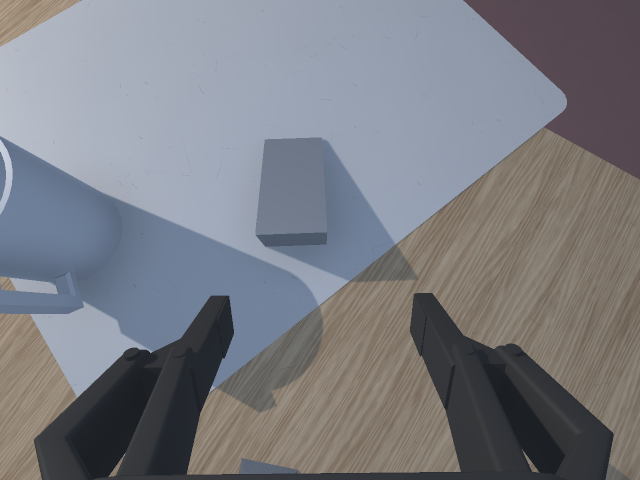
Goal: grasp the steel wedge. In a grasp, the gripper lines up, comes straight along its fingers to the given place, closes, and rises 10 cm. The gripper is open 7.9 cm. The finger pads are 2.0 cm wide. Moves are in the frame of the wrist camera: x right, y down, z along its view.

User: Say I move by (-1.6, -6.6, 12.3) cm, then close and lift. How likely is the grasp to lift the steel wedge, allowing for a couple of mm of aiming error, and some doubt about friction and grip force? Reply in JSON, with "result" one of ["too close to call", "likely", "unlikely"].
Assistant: {"result": "likely"}
